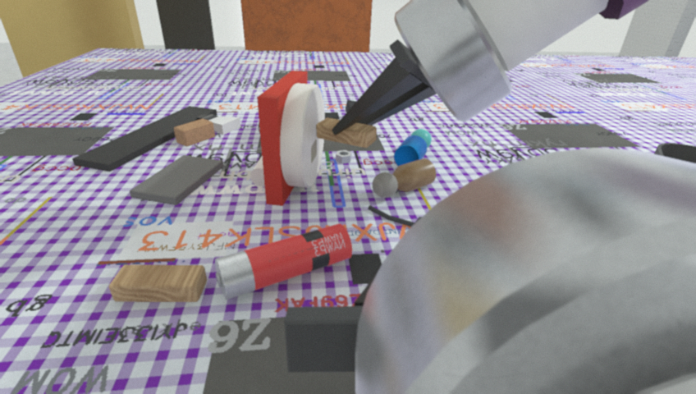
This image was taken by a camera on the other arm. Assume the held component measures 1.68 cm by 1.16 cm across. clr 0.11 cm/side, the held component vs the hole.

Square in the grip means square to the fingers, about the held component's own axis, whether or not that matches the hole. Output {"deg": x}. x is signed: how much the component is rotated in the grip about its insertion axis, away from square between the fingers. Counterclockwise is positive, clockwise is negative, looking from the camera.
{"deg": 22}
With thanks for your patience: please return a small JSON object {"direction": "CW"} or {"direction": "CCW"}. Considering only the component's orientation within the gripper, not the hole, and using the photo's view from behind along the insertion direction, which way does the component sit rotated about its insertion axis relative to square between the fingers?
{"direction": "CCW"}
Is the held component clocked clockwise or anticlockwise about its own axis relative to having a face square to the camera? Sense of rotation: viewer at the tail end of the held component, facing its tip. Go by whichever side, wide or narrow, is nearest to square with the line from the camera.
Anticlockwise
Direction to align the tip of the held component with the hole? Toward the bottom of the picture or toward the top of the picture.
Down
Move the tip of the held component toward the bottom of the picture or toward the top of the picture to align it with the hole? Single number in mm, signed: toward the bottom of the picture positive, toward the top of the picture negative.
17.6
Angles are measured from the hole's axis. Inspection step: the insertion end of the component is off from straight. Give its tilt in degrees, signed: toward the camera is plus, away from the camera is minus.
-18°
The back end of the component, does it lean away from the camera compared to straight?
No
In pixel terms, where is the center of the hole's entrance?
[313, 150]
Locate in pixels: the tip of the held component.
[321, 127]
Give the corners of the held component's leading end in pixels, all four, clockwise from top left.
[316, 124], [326, 118], [326, 130], [316, 136]
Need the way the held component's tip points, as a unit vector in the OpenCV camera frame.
[-0.89, -0.23, 0.39]
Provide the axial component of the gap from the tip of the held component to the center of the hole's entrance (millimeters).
3.9 mm
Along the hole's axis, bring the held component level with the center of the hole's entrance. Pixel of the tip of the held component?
[316, 127]
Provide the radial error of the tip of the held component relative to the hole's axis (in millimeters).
17.6 mm
